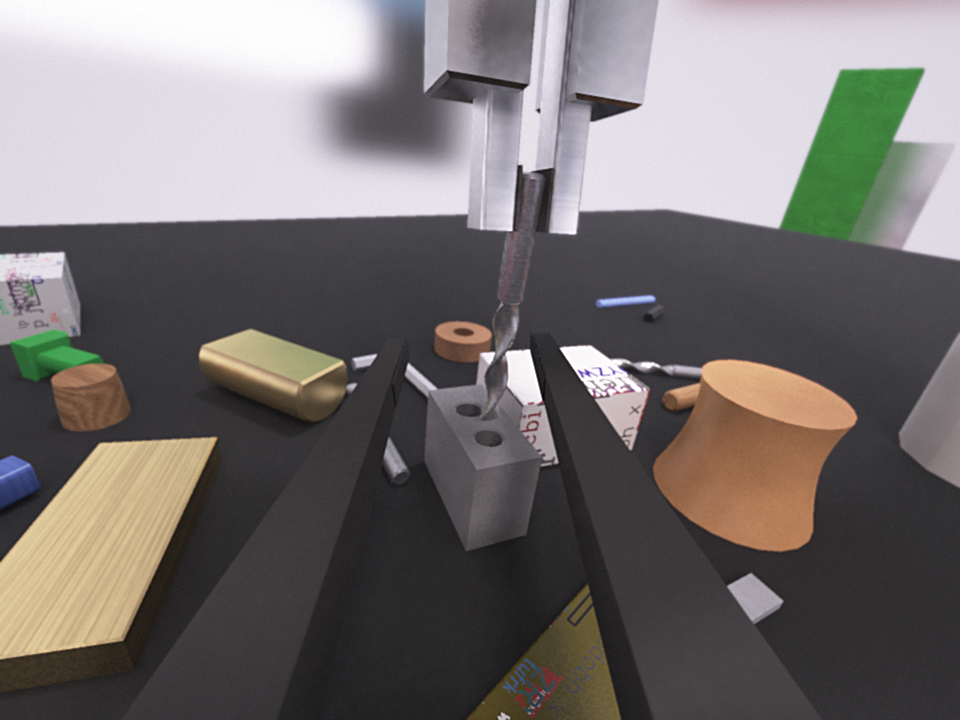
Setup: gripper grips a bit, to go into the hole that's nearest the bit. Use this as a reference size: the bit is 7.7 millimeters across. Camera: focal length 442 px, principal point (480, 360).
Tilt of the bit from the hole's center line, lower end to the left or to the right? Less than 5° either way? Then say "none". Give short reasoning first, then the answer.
Lower end at (489, 417)
50 mm back along its center line: (513, 274)
If it were straight, that would be at (509, 270)
The difference has a component of 4.9 px to the right
At about 3.53 px/mm, that's 4.9 / 3.53 = 1.4 mm
Its upper end leans asin(1.4 / 50) = 2° that way, so its lower end points to the left
So: none
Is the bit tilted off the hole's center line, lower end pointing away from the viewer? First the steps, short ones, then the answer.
If it were straight, the bit would be seen about 57° from end-on
It's seen about 54° from end-on
Its upper end leans 57 - 54 = 3° toward the viewer, so its lower end points away from the viewer
So: yes
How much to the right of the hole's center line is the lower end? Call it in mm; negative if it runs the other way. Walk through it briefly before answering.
Lower end at (489, 417), hole at (488, 436)
Gap along the axis ≈ 8.1 mm
Pushed straight in, it lands at (486, 436)
Its miss has a component of 1.9 px to the left
Scale that way ≈ 2.91 px/mm
Offset = 1.9 / 2.91 = 0.7 mm
So: -0.7
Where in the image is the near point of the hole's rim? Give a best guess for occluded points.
(487, 445)
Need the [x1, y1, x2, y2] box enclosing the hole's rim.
[474, 428, 502, 445]
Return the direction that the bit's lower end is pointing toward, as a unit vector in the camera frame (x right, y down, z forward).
[-0.13, 0.86, 0.49]
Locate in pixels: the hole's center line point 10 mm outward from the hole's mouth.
(492, 412)
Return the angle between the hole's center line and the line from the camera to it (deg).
55°
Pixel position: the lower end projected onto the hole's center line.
(491, 416)
